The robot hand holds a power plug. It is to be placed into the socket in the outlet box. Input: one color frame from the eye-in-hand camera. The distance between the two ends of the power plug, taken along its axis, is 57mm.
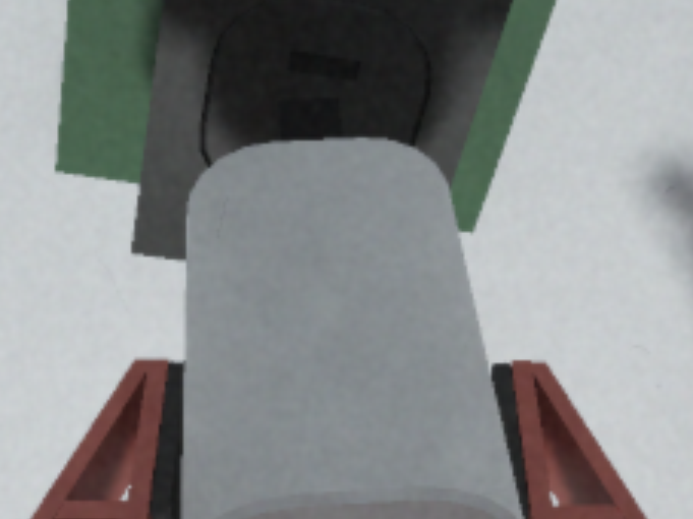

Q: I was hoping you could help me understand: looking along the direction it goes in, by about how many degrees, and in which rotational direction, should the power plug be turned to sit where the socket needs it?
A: 10.9° clockwise
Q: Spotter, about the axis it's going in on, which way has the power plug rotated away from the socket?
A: Counterclockwise
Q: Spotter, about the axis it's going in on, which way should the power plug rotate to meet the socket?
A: Clockwise
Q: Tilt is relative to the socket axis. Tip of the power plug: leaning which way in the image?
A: Left
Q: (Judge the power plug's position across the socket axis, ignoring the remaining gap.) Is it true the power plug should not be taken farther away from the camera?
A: Yes
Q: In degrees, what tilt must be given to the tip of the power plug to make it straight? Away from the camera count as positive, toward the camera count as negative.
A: -1.7°
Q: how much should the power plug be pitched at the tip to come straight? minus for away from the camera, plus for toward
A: +1.7°
